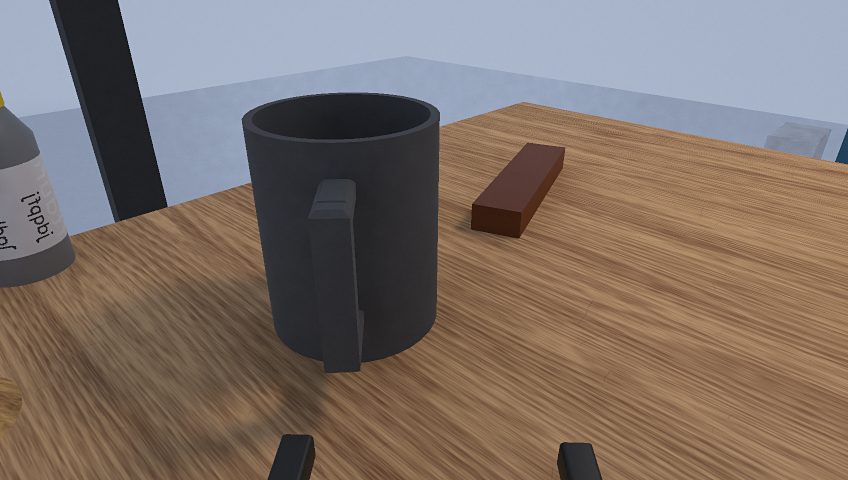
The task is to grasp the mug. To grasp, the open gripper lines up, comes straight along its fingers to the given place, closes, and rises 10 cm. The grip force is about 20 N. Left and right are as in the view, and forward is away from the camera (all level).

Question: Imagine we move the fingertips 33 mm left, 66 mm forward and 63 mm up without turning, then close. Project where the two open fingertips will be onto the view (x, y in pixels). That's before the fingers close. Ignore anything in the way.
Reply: (229, 133) and (428, 135)

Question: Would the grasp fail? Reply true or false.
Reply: true
